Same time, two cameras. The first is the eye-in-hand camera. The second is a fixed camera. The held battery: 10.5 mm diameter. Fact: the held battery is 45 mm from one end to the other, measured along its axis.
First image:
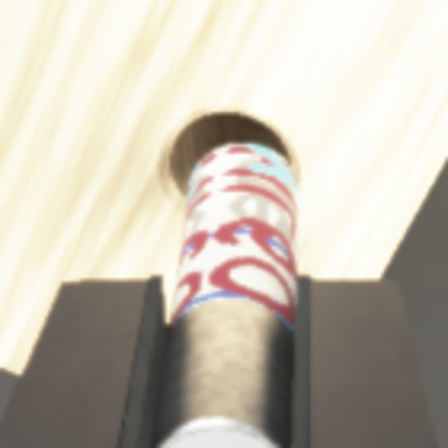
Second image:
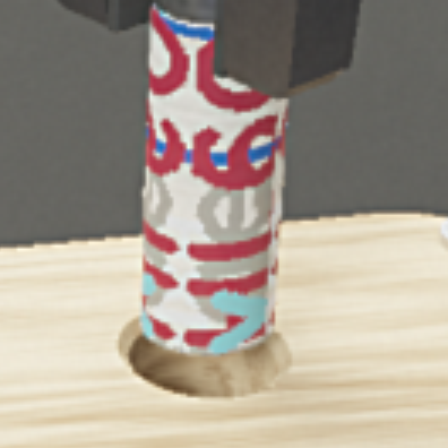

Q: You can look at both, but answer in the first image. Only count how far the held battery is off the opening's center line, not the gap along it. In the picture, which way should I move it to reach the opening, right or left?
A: left

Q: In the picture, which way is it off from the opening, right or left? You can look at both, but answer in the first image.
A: right

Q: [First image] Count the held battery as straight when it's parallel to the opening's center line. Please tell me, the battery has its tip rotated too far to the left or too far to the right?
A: Too far to the left.

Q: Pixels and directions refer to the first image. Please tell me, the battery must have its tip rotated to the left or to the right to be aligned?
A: To the right.

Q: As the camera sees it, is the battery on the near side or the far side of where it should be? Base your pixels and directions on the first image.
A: the far side

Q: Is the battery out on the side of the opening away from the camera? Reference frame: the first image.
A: Yes
